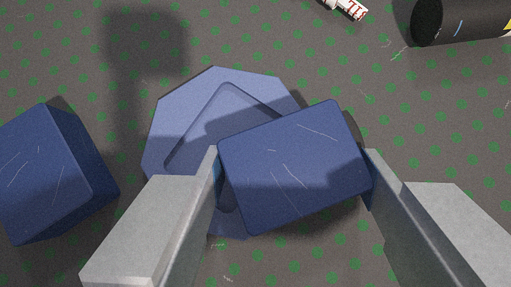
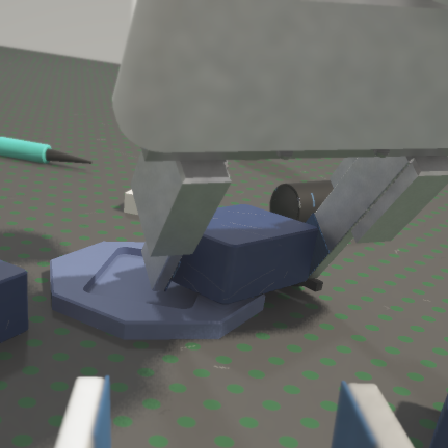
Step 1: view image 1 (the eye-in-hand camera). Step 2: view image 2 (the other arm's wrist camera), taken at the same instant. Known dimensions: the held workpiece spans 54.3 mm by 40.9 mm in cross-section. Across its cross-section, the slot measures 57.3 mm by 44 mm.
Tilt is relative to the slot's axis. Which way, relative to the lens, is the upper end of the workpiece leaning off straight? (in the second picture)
Away from the lens
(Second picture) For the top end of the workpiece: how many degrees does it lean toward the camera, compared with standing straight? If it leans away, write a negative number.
-2.1°
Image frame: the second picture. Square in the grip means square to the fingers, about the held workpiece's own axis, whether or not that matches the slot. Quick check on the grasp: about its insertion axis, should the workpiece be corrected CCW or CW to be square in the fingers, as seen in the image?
CW
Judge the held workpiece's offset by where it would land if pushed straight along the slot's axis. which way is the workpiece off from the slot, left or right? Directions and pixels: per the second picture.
right
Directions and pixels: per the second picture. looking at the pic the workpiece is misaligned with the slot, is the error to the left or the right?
to the right
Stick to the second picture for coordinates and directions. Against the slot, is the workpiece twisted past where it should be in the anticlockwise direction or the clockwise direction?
clockwise
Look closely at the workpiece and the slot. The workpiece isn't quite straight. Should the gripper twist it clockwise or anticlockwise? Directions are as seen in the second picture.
anticlockwise
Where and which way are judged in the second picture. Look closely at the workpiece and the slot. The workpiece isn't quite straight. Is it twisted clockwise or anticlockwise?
clockwise
